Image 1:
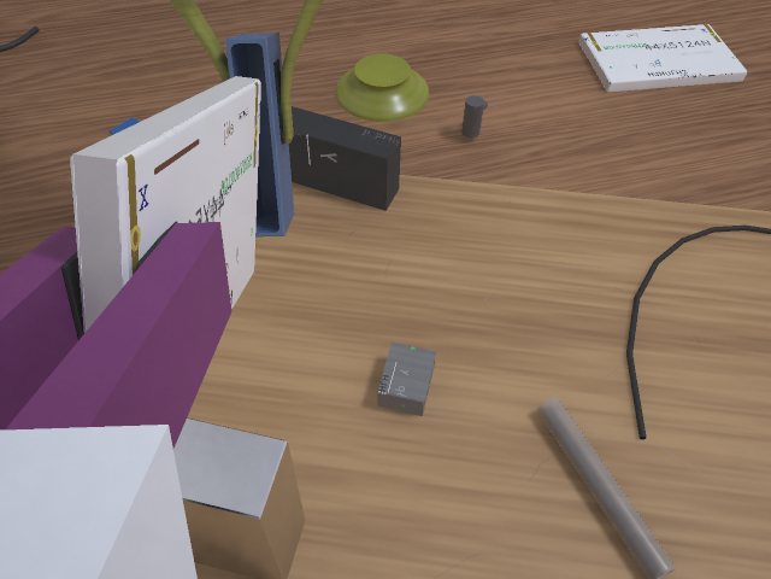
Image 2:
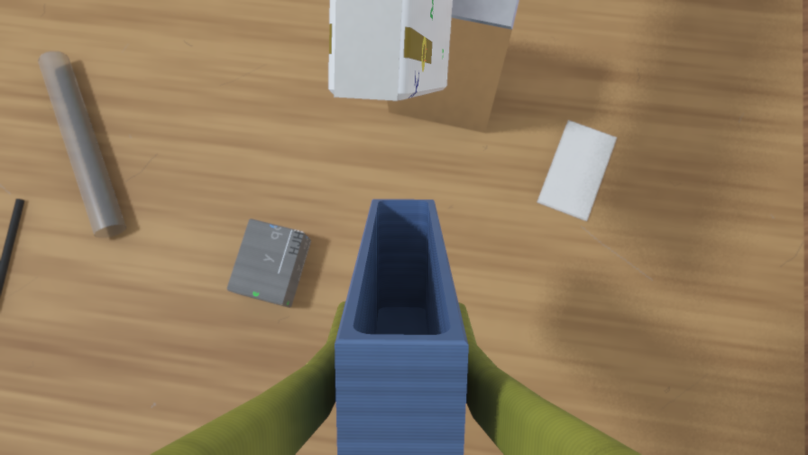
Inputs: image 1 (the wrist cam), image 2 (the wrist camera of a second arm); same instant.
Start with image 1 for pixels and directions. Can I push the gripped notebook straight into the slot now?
No. Tilt the gripped notebook's tail end 2° right, pivoting on its tip. Turn it 8° counterclockwise, as seen from its tail end. Move the gripped notebook 7 mm up in the image. Then guide it straight in.

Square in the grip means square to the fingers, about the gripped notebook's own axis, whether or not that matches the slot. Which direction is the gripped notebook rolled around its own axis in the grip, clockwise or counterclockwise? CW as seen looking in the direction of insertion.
Clockwise
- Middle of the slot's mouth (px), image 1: (256, 143)
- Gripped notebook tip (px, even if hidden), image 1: (244, 180)
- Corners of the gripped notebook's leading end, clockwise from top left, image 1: (235, 77), (259, 80), (252, 272), (231, 269)
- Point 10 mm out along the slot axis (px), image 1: (251, 149)
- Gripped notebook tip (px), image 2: (405, 92)
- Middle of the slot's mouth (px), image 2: (402, 244)
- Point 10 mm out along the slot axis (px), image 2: (403, 186)
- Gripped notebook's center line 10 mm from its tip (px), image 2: (409, 30)
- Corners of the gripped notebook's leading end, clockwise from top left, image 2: (333, 96), (409, 87), (443, 89), (399, 100)
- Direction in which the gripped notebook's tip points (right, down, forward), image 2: [-0.05, 0.96, 0.26]
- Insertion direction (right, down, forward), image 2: [-0.01, 0.96, 0.26]
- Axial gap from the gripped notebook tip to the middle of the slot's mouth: 25 mm
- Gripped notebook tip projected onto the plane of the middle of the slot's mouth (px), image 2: (404, 232)
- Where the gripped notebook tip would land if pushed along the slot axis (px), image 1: (257, 163)
